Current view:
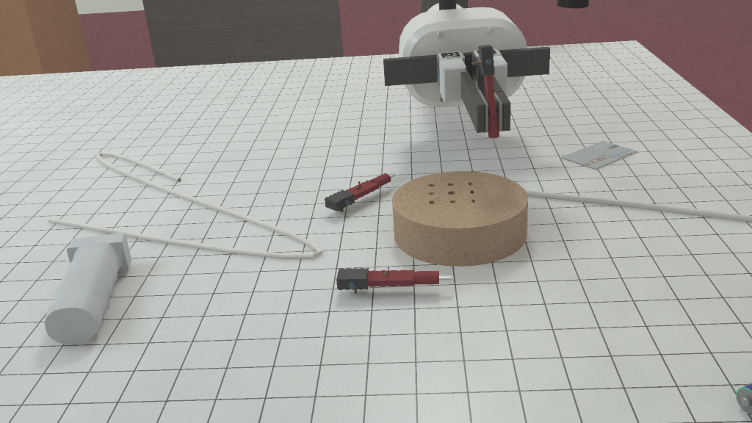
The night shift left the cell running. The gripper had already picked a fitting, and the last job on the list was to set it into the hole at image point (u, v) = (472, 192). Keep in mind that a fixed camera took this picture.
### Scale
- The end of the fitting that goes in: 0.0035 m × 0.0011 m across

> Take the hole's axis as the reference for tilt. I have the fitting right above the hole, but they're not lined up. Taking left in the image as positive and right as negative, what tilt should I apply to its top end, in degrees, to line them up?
-6°

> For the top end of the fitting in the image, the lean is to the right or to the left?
left

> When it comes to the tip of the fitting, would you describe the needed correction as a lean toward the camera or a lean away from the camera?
Away

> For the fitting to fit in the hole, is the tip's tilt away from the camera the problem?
No

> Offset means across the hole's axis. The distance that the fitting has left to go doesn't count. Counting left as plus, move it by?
12.9 mm

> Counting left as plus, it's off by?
-12.9 mm

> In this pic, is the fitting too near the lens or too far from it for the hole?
Too far
